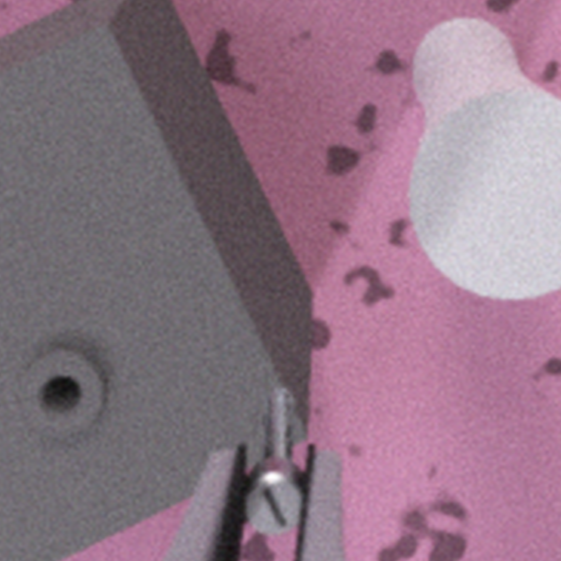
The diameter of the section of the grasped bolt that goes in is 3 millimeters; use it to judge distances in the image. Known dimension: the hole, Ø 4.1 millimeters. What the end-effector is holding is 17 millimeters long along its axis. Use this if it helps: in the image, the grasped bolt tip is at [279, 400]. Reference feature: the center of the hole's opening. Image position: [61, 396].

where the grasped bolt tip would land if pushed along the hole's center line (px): [283, 359]
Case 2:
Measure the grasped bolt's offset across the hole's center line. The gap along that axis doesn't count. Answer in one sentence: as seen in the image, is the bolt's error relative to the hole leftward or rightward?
Its error is rightward.
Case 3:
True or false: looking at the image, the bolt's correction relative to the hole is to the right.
False
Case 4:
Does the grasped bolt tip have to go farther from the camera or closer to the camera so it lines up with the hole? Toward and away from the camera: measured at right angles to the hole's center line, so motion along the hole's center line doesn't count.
farther
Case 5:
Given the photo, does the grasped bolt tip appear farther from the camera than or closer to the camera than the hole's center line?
closer
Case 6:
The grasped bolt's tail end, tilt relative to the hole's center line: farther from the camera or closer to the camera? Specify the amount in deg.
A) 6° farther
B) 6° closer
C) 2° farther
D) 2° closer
C
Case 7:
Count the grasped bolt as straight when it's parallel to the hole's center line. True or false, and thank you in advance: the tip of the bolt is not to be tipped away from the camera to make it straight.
False
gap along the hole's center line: 8.8 mm
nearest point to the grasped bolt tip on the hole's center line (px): [43, 440]
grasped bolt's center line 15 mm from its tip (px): [275, 493]
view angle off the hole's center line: 29°
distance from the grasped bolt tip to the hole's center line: 24.2 mm
